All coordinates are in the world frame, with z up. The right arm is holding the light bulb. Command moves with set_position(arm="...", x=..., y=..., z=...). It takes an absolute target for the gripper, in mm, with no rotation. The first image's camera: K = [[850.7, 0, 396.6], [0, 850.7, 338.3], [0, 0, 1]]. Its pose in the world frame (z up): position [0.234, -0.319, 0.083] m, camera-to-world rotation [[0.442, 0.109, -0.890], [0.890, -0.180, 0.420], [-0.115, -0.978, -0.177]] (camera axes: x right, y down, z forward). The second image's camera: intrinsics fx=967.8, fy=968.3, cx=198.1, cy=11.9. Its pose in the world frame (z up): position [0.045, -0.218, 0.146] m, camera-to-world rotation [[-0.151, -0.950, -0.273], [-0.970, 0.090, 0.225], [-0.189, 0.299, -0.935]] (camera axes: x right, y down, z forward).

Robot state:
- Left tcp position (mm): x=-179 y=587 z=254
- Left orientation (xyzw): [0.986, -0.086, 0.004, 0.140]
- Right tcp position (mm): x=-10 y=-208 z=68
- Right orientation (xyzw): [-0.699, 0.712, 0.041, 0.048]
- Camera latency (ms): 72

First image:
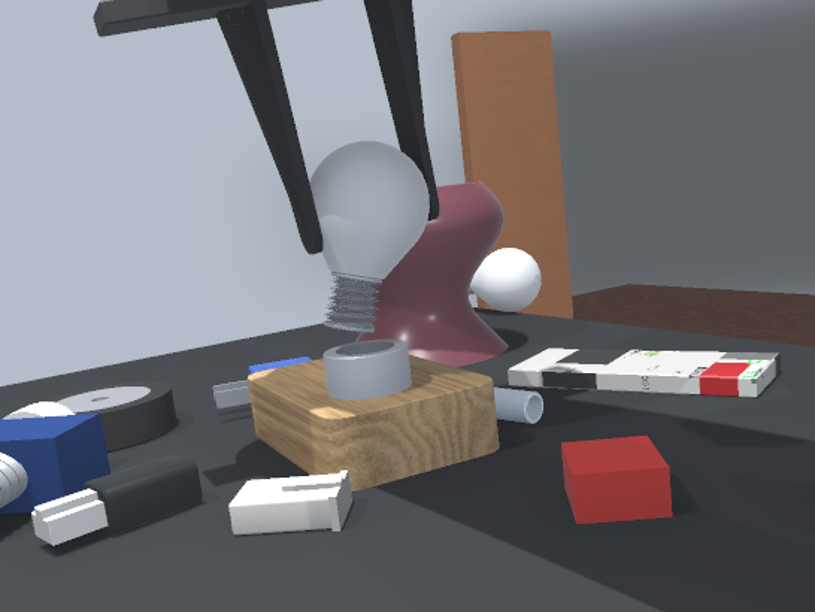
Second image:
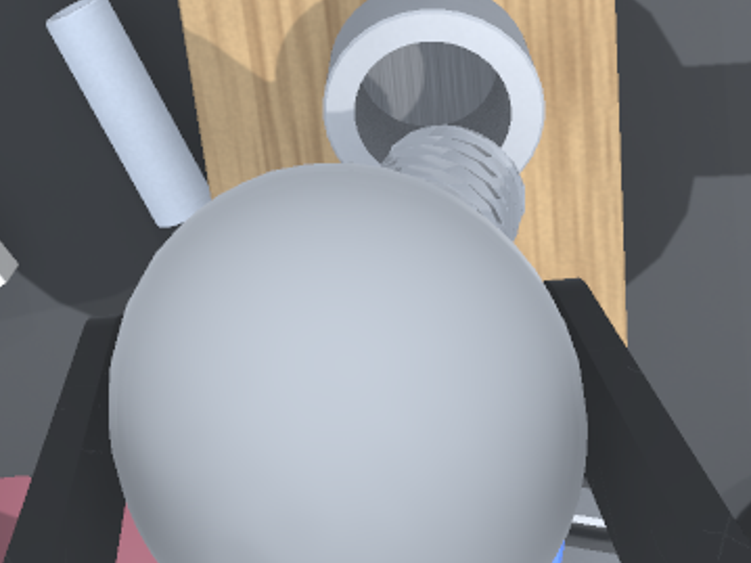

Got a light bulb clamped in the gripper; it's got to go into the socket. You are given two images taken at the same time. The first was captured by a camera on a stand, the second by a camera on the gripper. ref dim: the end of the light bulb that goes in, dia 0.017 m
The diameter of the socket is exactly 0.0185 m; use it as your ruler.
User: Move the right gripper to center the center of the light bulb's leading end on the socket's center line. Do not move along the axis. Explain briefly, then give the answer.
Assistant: Now at x=-10 y=-208 z=68
Move by x=7 y=2 z=0
x: -10 + 7 = -3
y: -208 + 2 = -206
z: 68 + 0 = 68
=> set_position(arm="right", x=-3, y=-206, z=68)
